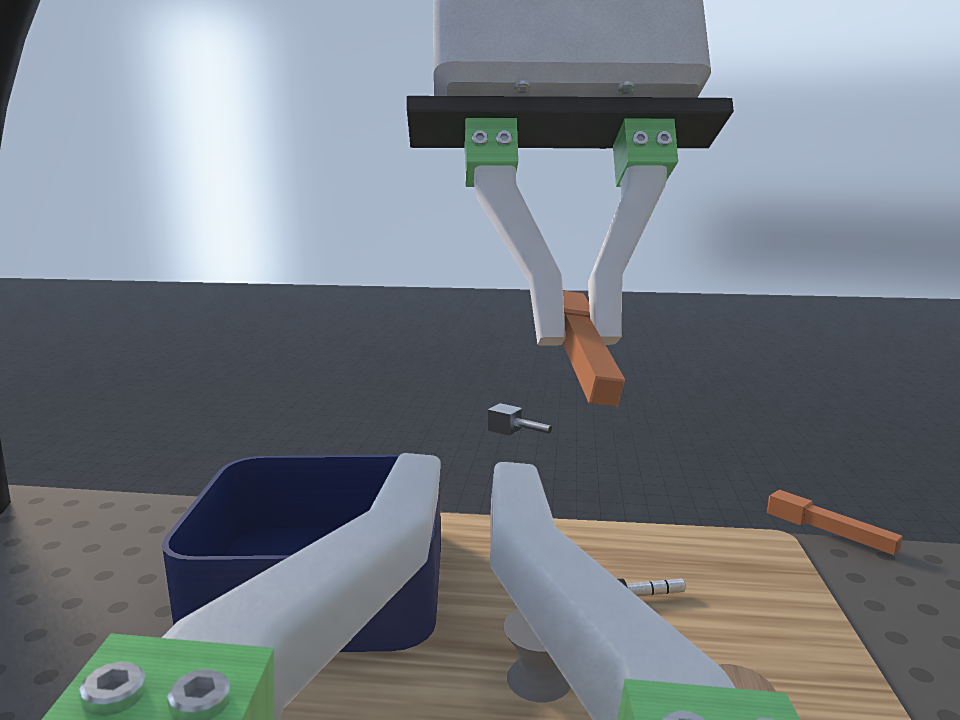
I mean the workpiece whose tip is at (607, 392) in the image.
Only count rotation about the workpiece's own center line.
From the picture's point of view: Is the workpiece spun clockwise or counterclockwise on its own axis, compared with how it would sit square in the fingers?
Clockwise
